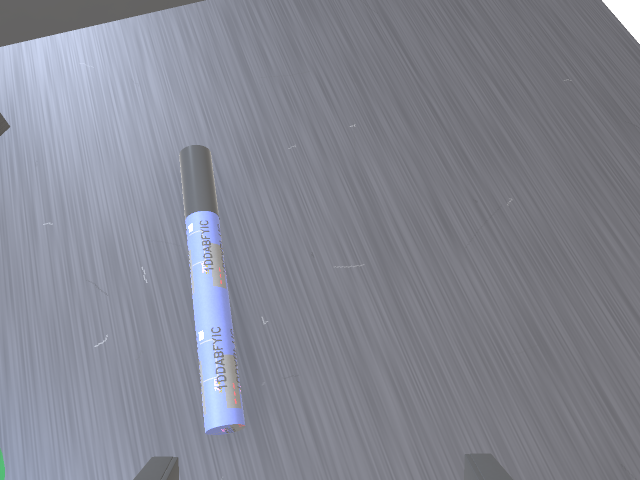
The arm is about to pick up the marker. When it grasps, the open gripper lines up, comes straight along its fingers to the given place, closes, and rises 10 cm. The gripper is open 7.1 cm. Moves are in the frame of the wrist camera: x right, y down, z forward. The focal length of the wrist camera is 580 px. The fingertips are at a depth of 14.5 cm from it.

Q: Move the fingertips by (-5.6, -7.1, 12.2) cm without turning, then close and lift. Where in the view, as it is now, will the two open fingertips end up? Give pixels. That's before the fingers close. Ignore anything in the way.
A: (121, 213) and (275, 212)

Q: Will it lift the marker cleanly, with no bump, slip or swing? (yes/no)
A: no

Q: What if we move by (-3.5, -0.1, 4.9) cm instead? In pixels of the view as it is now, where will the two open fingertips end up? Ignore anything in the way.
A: (108, 413) and (321, 411)

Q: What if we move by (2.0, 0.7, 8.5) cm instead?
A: (281, 405) and (461, 403)

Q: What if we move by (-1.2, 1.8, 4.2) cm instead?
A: (173, 477) and (393, 475)

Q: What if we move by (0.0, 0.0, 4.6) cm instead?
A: (213, 417) and (429, 415)

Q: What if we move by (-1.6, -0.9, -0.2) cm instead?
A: (113, 443) and (402, 440)

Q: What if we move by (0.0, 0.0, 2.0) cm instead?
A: (196, 445) and (446, 442)

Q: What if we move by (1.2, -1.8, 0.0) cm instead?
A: (226, 400) and (511, 397)

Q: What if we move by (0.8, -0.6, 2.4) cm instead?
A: (225, 418) and (469, 416)
